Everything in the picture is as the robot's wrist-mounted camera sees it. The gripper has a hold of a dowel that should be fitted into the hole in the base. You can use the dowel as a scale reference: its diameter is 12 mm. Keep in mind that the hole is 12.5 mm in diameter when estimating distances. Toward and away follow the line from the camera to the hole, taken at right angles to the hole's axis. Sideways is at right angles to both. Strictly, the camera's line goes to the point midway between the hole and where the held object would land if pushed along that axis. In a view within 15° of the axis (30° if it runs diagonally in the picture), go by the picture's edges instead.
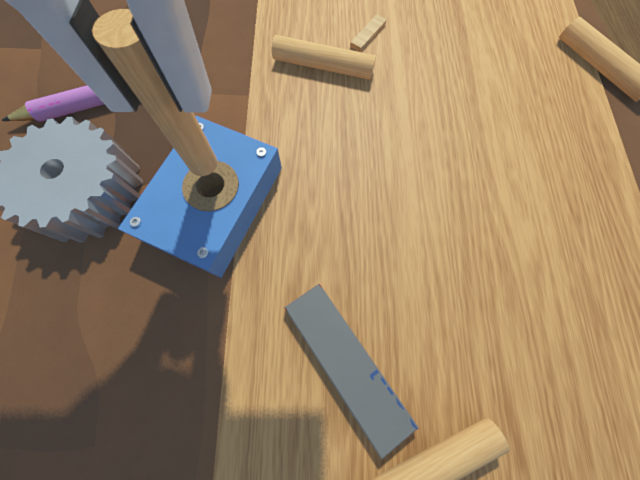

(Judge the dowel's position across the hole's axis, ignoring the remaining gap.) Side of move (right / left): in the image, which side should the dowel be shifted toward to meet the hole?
Left
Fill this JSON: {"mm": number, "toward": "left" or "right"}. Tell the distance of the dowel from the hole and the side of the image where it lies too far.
{"mm": 2.6, "toward": "right"}
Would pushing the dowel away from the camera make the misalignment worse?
Yes
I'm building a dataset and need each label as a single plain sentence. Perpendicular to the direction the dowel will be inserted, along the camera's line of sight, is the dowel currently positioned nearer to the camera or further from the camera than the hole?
It is positioned further from the camera.
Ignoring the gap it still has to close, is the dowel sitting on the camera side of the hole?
No
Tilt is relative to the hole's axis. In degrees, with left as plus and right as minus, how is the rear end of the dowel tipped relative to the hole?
-2°
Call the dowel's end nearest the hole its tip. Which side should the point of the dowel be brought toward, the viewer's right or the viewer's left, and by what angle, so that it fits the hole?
The viewer's right, 2°
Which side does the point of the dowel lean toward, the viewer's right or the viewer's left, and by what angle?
The viewer's left, 2°
